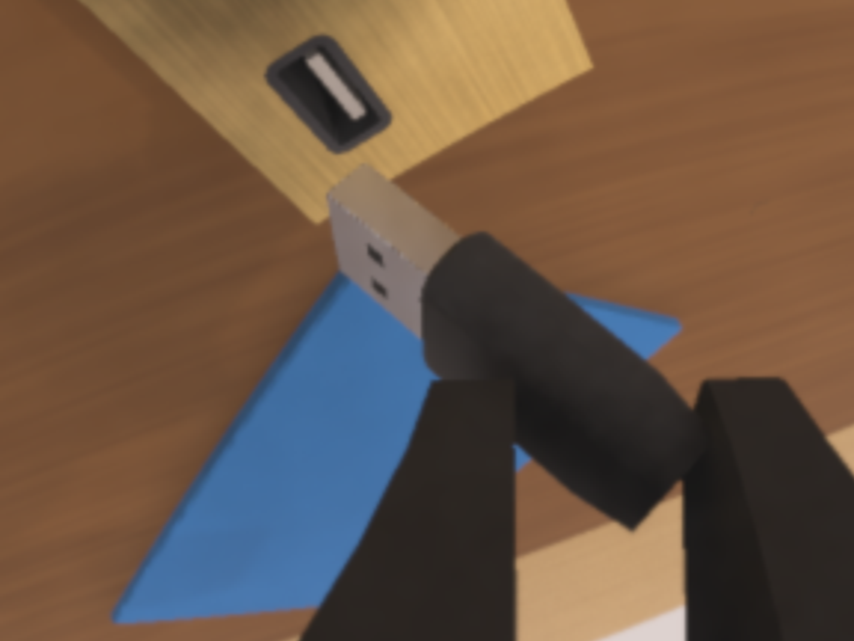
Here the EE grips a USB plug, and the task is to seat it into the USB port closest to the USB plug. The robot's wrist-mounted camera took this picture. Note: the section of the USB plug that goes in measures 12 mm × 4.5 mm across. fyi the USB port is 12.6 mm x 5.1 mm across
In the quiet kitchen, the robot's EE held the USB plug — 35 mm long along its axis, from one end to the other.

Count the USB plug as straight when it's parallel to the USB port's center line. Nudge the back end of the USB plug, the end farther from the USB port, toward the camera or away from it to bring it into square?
Toward the camera
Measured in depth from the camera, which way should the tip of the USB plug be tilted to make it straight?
Away from the camera
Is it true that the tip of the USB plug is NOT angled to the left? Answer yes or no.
no
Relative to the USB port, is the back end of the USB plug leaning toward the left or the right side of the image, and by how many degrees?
Toward the right side, 26 degrees
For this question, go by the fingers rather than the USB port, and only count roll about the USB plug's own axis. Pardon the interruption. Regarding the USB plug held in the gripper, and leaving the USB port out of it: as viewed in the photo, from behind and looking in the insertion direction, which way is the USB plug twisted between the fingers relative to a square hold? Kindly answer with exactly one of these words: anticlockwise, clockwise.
clockwise
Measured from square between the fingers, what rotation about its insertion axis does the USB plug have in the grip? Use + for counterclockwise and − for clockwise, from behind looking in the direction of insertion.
-7°
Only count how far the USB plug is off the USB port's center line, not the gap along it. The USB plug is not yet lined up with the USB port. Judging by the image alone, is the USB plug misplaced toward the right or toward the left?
Toward the left
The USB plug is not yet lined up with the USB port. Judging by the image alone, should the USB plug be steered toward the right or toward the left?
Toward the right
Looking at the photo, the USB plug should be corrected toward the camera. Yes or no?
Yes
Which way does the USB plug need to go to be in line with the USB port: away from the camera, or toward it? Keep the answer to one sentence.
It needs to go toward the camera.
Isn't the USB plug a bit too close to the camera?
No
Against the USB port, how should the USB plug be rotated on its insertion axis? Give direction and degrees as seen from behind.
Anticlockwise 21°
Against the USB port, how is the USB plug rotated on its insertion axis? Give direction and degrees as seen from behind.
Clockwise 21°
